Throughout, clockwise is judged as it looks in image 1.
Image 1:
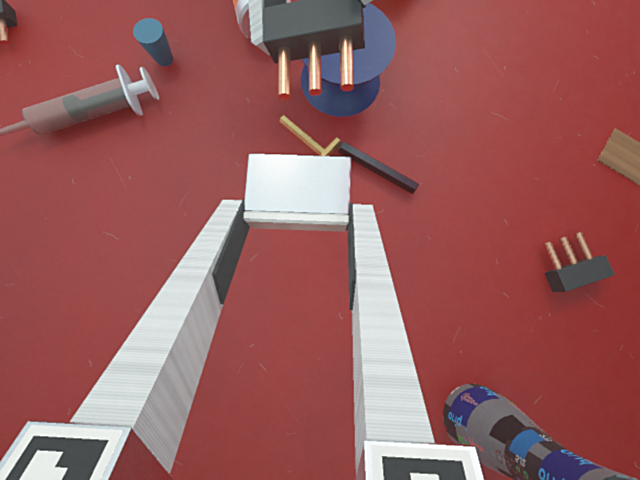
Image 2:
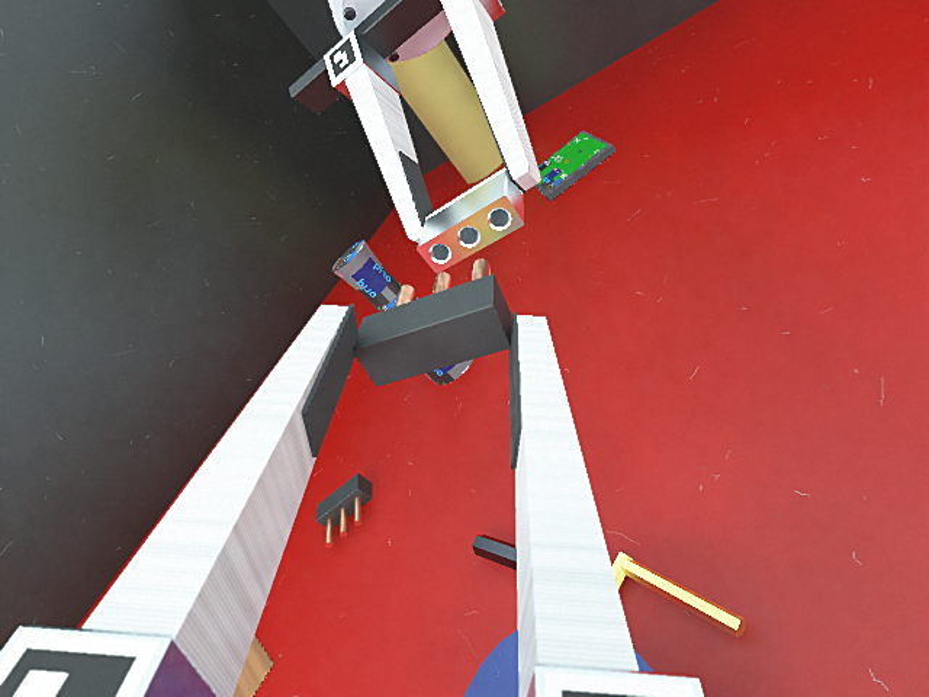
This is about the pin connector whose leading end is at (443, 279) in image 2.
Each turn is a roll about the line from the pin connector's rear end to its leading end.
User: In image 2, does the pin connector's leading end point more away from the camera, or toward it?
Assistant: away

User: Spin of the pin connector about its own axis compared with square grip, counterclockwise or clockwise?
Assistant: clockwise

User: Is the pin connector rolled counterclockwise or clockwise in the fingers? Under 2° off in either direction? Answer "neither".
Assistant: clockwise
